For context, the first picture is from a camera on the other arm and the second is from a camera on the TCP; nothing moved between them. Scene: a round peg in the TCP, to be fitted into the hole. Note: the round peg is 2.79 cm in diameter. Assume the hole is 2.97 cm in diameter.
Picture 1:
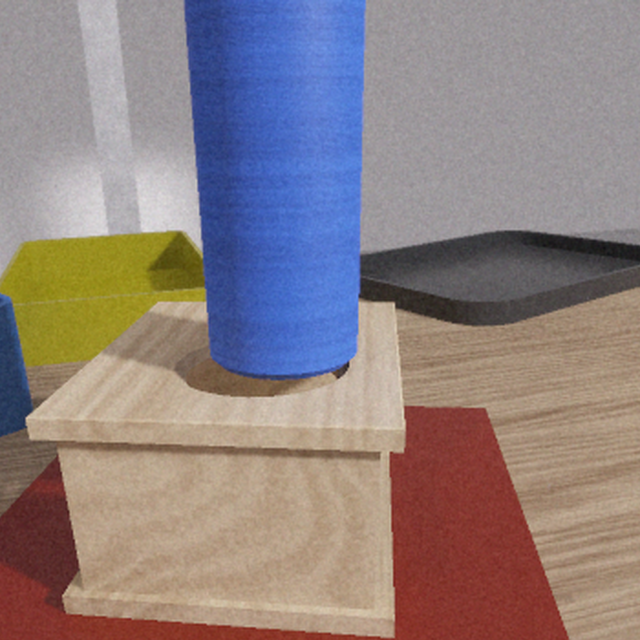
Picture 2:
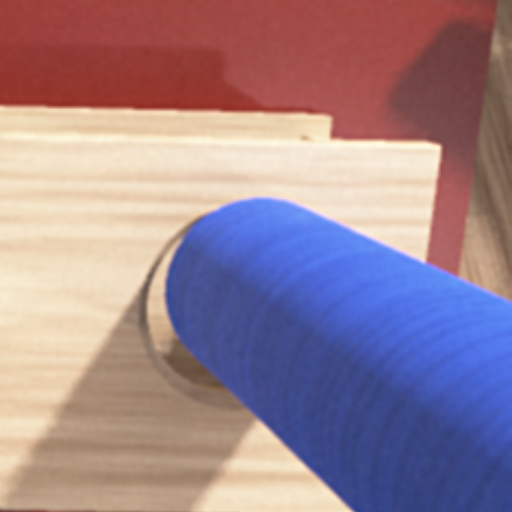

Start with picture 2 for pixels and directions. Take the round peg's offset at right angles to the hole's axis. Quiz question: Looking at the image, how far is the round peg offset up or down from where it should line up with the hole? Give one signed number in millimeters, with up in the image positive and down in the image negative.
+4.3 mm
